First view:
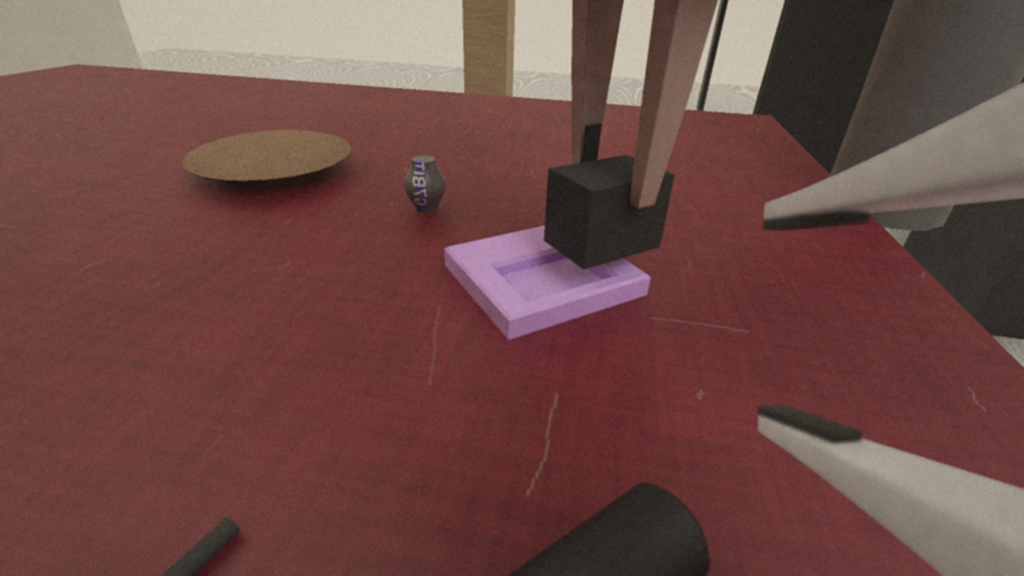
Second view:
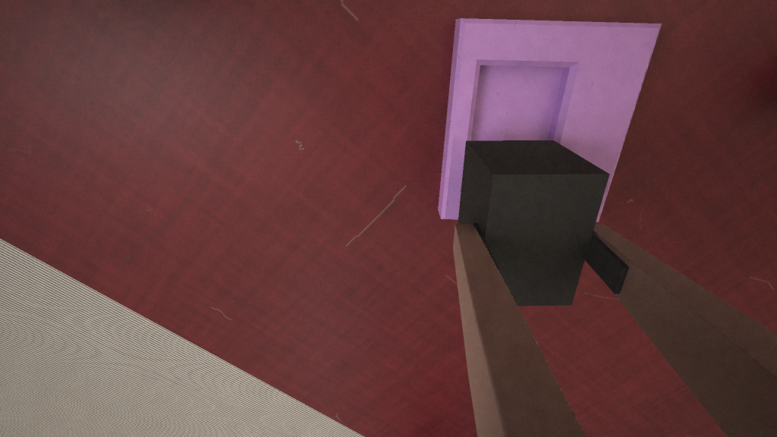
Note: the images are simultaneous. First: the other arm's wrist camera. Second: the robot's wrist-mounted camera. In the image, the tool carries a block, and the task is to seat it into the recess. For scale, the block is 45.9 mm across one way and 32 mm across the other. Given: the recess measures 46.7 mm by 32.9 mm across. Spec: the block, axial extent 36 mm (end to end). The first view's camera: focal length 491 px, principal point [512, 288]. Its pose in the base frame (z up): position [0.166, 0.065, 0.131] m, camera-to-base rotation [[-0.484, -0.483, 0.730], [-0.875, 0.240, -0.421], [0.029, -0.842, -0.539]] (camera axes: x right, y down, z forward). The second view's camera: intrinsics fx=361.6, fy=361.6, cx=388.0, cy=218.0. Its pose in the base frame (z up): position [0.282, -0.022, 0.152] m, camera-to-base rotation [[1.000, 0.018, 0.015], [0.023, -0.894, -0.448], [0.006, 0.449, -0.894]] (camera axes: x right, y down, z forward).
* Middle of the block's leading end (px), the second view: [501, 198]

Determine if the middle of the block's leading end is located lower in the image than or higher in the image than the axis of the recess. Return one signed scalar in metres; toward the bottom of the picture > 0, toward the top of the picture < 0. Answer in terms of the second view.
0.0236

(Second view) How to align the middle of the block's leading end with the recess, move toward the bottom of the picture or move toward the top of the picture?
Up
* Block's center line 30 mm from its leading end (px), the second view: [528, 236]
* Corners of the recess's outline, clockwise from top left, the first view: [494, 264], [573, 245], [613, 273], [528, 298]

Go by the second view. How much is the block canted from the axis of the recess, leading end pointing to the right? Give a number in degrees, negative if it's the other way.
-1

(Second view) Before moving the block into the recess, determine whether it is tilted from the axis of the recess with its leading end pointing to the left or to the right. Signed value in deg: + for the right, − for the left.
-1

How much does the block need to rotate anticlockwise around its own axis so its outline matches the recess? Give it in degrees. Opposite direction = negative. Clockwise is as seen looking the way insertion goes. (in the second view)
-1
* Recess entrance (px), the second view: [515, 131]
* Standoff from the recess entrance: 0.0104 m
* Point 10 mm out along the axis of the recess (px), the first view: [554, 250]
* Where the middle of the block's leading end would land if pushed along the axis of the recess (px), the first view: [598, 262]
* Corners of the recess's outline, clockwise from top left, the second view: [481, 65], [572, 67], [544, 188], [466, 187]
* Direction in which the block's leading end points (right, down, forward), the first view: [-0.02, 0.85, 0.53]
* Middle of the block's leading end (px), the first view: [601, 244]
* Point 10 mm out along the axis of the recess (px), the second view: [524, 138]
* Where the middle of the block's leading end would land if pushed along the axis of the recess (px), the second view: [493, 188]
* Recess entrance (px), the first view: [553, 269]
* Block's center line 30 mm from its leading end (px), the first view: [609, 184]
